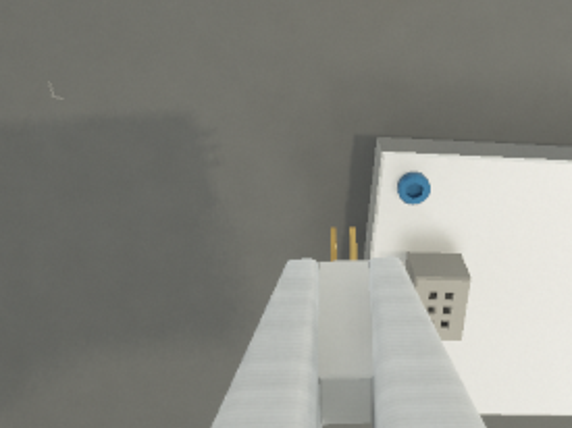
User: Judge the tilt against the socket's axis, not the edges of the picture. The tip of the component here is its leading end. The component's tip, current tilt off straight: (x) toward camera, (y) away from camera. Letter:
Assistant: x
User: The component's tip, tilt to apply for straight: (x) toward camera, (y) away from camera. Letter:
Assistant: y
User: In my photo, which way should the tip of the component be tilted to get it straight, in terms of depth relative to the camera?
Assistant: Away from the camera
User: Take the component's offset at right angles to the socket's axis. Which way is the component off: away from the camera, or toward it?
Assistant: toward
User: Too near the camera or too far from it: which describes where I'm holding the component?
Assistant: Too near the camera.
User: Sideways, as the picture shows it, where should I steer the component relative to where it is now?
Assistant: Further right
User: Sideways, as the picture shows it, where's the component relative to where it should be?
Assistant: Too far left
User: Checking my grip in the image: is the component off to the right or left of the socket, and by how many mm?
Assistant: Left, 11 mm
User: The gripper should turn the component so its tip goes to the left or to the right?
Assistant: So the tip goes to the left.
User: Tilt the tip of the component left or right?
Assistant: Left
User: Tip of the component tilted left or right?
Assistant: Right
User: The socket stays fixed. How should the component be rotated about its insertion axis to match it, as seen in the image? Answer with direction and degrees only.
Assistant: clockwise 7 degrees
